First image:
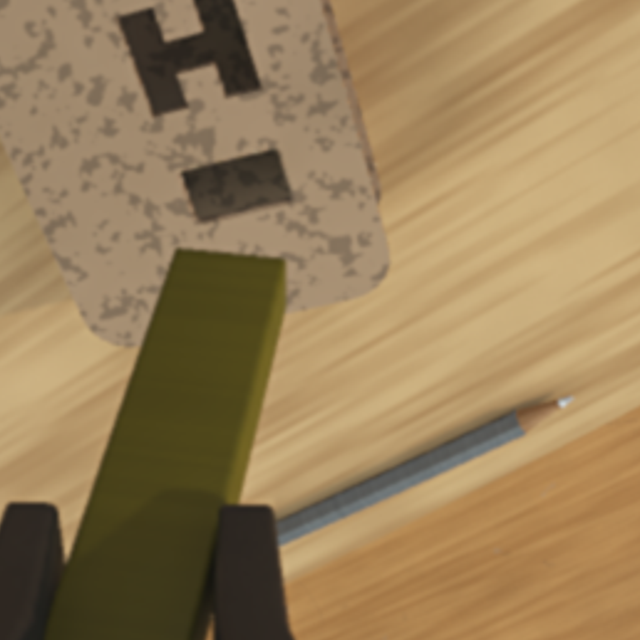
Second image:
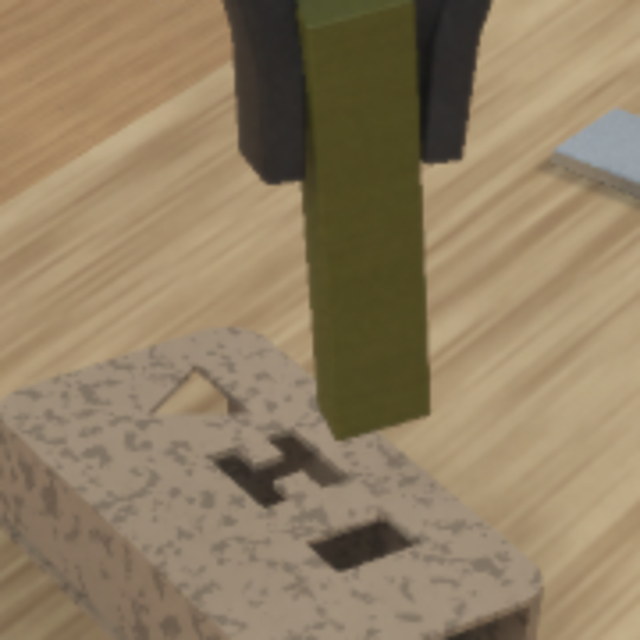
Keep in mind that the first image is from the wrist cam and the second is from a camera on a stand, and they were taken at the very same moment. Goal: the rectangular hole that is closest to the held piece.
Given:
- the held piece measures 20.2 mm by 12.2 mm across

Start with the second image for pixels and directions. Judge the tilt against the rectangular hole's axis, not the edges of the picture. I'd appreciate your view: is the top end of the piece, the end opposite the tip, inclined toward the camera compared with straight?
Yes

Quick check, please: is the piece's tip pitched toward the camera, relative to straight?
No

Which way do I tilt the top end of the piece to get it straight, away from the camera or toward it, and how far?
Away from the camera, 9.2 degrees

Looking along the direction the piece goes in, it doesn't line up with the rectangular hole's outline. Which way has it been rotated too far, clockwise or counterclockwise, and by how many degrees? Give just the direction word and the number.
clockwise 15.5

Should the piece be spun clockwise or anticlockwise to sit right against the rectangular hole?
anticlockwise

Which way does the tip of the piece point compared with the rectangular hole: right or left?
Right

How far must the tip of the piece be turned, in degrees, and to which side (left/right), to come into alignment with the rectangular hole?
6.5 degrees, left
